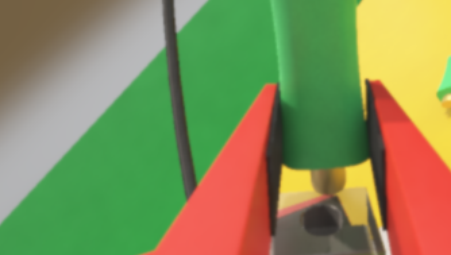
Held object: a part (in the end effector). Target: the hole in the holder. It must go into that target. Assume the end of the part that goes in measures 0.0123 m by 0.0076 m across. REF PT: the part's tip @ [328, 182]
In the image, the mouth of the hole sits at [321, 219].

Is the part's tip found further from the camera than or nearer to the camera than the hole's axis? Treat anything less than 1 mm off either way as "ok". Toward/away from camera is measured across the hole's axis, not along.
further

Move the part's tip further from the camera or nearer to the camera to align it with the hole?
nearer

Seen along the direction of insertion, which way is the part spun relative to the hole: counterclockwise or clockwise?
It's spun clockwise.

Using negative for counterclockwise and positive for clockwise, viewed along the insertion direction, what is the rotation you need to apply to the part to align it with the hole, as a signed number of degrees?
-4°

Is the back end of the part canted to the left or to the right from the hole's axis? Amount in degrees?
left, 2°

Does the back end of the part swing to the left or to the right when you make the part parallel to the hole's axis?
right

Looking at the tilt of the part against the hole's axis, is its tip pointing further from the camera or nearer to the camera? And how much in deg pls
0°

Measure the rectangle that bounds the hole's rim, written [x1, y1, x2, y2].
[301, 204, 341, 235]

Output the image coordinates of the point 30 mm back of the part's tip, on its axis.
[318, 46]

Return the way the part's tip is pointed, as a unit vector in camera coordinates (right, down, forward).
[0.07, 0.97, 0.22]

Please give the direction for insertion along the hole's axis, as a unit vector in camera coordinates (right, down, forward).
[0.03, 0.98, 0.21]

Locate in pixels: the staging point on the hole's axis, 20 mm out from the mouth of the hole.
[317, 122]

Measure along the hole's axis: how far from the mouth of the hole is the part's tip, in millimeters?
1.8 mm

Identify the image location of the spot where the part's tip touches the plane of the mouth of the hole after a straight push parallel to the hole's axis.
[329, 190]

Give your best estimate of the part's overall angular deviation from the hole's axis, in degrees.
2°
